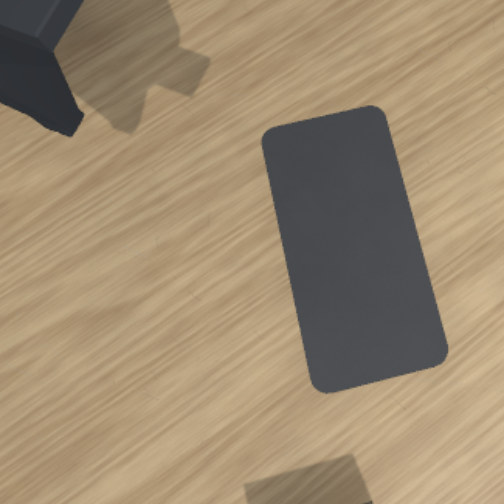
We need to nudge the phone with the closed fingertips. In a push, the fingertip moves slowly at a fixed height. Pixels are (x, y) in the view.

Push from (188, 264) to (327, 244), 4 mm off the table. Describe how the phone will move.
It slides along with almost no turn.
